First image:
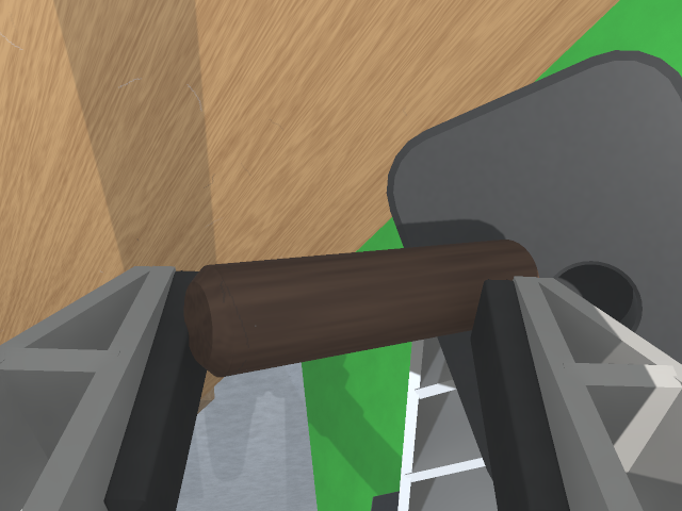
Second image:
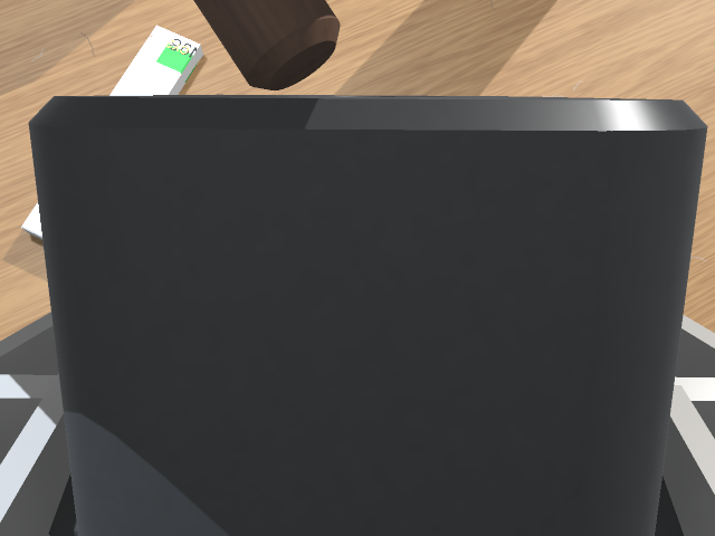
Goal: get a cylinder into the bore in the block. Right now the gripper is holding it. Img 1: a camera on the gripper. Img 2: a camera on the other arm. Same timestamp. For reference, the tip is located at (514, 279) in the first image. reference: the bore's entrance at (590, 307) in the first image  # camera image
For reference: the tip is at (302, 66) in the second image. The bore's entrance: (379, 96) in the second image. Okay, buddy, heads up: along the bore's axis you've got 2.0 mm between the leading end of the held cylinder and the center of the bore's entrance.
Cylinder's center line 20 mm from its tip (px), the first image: (328, 305)
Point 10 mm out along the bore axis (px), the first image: (590, 331)
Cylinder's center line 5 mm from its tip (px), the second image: (262, 6)
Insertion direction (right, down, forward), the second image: [-0.01, 0.97, 0.25]
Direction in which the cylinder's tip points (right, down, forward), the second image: [0.55, 0.84, 0.00]
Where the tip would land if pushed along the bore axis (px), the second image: (302, 95)
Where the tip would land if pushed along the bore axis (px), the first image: (517, 276)
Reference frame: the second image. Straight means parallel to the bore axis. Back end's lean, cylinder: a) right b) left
b
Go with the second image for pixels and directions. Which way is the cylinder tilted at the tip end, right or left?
Right
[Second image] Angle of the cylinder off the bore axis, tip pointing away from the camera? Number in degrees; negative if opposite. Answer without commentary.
-16
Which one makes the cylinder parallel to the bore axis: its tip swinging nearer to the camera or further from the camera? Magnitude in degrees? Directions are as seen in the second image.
16° further
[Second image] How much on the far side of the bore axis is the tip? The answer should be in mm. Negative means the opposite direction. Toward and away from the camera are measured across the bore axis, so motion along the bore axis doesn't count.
5.0
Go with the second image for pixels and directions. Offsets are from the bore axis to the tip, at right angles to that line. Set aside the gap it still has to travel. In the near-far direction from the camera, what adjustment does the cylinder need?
Move it nearer the camera.
